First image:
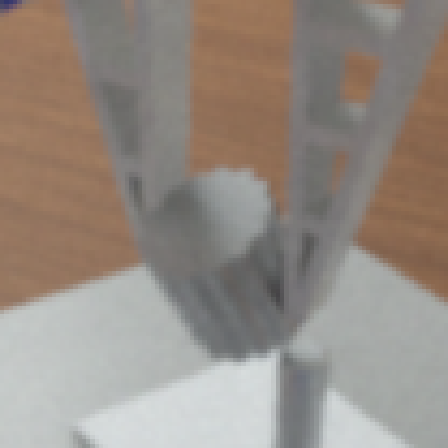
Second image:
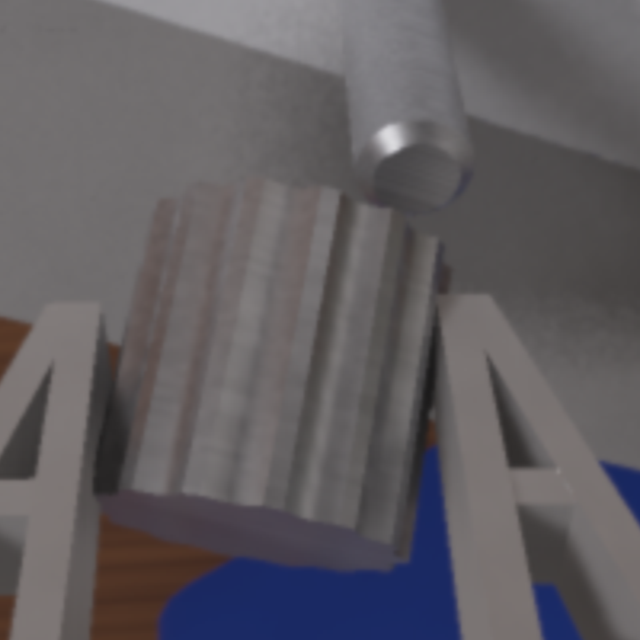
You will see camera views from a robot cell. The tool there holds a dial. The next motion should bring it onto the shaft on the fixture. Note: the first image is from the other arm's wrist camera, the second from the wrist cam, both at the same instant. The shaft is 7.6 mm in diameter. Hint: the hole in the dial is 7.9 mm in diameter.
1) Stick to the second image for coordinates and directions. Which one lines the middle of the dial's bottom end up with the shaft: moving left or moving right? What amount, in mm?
right, 7.6 mm
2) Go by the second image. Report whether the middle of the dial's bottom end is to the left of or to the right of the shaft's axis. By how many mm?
left, 7.6 mm
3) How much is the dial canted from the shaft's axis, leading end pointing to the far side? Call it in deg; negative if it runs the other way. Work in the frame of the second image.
-25
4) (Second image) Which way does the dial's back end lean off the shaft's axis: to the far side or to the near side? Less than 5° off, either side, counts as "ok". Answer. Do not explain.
far side
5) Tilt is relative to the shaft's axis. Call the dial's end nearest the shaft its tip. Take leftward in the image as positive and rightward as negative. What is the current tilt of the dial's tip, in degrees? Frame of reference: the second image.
-14°
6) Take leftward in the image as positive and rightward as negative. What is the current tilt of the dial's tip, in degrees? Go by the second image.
-14°
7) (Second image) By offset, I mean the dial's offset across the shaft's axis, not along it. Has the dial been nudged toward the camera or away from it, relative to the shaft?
Away from it
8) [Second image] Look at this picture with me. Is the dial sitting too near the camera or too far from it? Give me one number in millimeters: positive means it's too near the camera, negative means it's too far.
-0.8 mm
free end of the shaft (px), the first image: [304, 348]
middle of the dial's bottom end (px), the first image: [254, 309]
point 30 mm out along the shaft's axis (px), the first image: [318, 146]
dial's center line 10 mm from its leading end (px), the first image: [227, 262]
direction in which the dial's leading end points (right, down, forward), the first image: [0.34, 0.49, 0.80]
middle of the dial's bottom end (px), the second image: [299, 249]
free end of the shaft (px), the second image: [416, 179]
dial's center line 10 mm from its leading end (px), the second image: [270, 403]
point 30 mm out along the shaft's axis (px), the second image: [477, 583]
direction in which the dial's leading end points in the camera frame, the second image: [0.18, -0.94, 0.30]
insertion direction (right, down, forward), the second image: [-0.02, -0.72, 0.69]
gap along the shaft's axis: 4.5 mm
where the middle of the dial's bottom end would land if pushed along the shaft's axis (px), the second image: [297, 202]
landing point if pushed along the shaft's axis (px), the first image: [253, 337]
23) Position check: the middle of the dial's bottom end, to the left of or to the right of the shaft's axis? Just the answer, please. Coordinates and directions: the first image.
left
